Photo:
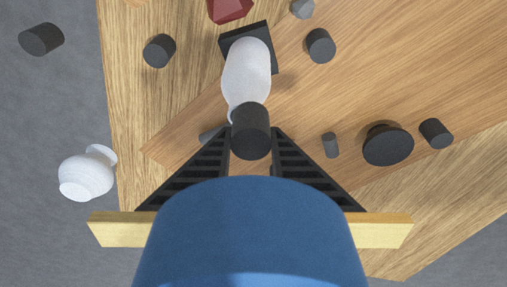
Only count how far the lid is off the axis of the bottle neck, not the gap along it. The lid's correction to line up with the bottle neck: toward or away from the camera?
Away

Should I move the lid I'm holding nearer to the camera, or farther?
I should move it farther.

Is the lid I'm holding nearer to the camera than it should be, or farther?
It's nearer than it should be.

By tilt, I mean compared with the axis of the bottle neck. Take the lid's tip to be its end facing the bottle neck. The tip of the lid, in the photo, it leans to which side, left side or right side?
left

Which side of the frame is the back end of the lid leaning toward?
Right

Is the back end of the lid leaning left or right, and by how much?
Right, 2°

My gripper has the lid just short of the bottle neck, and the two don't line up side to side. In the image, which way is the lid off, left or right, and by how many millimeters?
Right, 6.1 mm

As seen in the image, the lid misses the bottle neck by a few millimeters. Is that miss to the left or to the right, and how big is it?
To the right, 6.1 mm
